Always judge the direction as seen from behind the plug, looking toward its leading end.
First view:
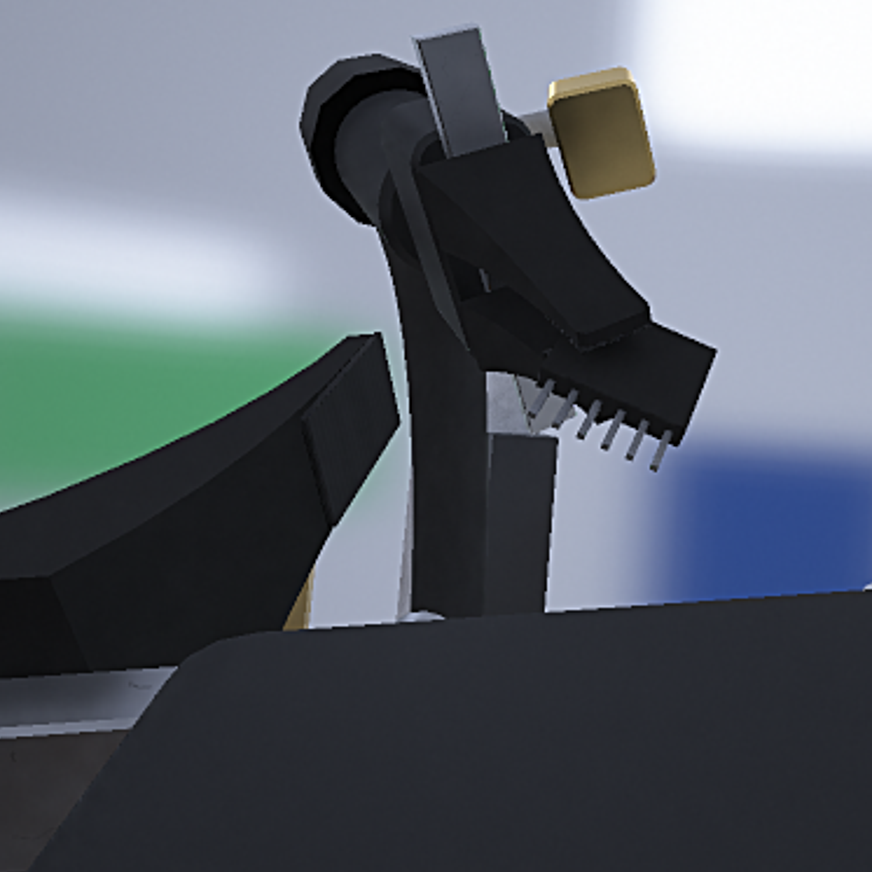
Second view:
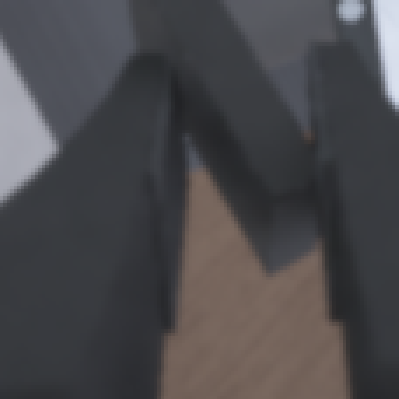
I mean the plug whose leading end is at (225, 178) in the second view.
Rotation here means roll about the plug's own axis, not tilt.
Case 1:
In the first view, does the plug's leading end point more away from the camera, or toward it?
toward
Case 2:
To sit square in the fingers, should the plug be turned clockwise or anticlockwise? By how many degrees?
clockwise, 26.7°
